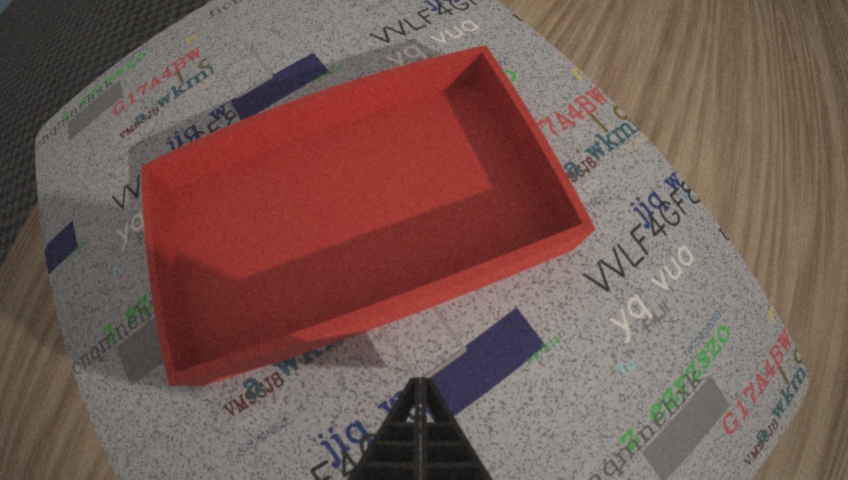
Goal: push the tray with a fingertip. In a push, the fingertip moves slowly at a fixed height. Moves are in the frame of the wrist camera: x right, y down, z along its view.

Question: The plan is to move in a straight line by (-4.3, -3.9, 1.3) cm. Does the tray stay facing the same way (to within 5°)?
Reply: No

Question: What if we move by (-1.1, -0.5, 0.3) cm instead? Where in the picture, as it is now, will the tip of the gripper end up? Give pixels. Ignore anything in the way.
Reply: (389, 371)
